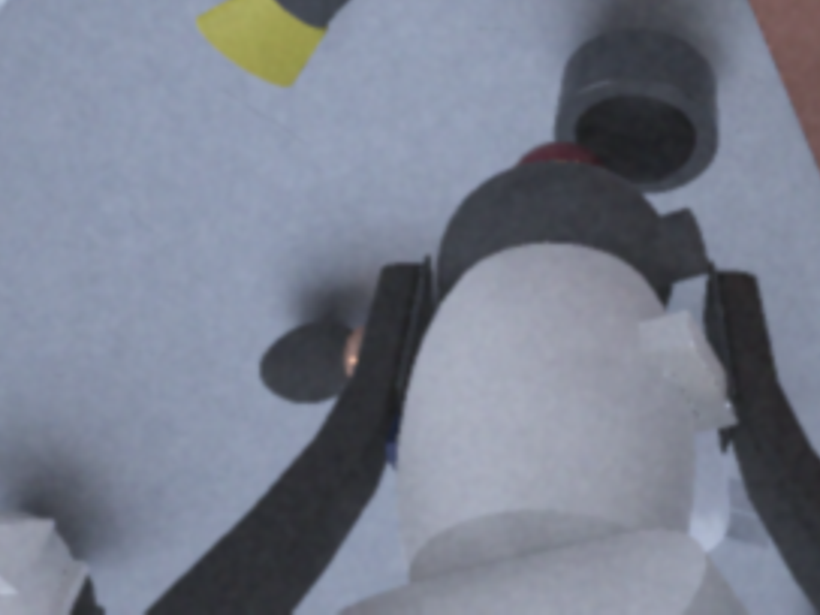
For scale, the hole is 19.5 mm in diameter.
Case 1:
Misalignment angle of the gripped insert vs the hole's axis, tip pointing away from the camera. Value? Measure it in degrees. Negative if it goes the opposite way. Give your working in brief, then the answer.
If it were straight, the gripped insert would be seen about 49° from end-on
It's seen about 45° from end-on
Its rear end leans 49 - 45 = 4° toward the camera, so its tip points away from the camera
=> 4

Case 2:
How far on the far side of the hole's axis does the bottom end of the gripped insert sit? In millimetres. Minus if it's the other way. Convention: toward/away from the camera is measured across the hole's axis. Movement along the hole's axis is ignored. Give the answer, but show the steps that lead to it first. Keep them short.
Tip at [560, 174], hole at [635, 140]
Gap along the axis ≈ 11.5 mm
Pushed straight in, it lands at [568, 118]
Its miss has a component of 14.9 px toward the camera
Scale that way ≈ 4.42 px/mm
Offset = 14.9 / 4.42 = 3.4 mm
=> -3.4

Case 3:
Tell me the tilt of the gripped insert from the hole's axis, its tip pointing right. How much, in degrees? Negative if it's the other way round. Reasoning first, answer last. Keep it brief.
Tip at [560, 174]
50 mm back along its center line: [544, 527]
If it were straight, that would be at [505, 540]
The difference has a component of 37.6 px right
At about 9.53 px/mm, that's 37.6 / 9.53 = 3.9 mm
Its rear end leans asin(3.9 / 50) = 4° that way, so its tip points left
=> -4
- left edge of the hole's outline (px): [575, 133]
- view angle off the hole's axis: 47°
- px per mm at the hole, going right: 6.2
